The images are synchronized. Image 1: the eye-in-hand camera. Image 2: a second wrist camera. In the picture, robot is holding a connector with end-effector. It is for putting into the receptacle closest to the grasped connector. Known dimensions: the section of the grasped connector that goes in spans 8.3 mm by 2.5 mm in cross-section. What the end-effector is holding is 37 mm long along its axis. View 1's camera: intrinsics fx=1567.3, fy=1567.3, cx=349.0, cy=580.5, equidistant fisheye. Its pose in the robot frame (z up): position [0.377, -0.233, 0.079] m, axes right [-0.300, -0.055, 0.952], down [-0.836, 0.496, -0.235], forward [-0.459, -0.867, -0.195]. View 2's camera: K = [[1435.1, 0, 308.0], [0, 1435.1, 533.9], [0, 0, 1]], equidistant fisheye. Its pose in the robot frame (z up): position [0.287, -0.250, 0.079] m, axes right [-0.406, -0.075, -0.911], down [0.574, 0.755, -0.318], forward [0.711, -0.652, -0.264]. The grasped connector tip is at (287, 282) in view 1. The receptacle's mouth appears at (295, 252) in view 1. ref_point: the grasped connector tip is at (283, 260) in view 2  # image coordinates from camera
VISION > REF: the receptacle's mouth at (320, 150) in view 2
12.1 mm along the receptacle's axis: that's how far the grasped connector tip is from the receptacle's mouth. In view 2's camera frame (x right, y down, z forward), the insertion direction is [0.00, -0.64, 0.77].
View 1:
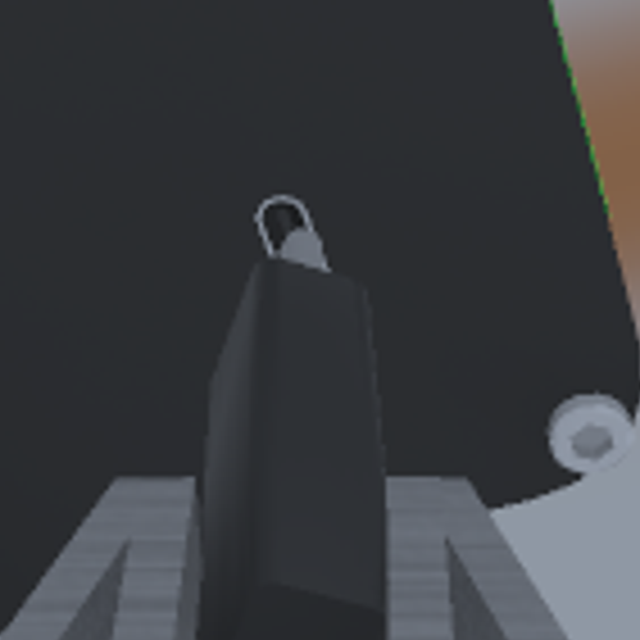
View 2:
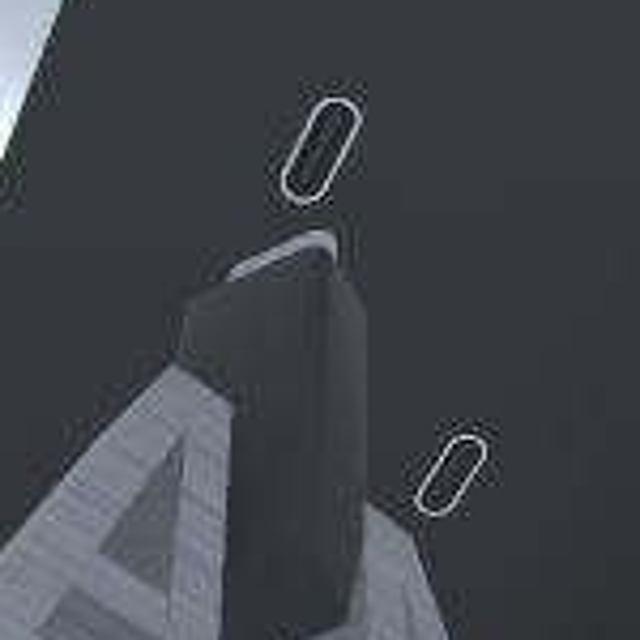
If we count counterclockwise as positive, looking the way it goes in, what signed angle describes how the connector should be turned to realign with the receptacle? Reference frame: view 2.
38°
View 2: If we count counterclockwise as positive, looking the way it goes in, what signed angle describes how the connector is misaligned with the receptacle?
-38°
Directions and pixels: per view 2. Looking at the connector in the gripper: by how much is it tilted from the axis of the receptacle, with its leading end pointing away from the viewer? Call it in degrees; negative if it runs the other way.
1
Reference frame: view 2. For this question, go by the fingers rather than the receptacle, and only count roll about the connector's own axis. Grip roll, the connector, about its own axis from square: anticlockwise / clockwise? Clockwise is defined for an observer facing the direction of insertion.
clockwise
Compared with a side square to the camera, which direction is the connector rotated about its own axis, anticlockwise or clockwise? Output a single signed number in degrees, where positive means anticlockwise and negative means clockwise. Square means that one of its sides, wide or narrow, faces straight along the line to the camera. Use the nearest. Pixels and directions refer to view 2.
34
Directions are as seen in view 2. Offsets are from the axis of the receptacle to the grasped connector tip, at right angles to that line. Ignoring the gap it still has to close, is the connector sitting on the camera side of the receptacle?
No
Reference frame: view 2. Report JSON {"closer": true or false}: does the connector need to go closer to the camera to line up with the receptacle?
{"closer": true}
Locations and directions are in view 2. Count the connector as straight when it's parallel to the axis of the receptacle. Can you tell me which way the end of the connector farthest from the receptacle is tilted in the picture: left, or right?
Left
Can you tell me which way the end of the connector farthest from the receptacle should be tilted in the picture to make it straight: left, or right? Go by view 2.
Right
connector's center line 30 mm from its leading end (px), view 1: (290, 571)
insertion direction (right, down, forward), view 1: [0.00, -0.64, 0.77]
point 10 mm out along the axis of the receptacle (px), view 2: (321, 208)
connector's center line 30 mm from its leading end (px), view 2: (255, 522)
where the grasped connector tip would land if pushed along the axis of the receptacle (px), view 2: (285, 186)
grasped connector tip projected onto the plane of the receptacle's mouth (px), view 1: (293, 202)
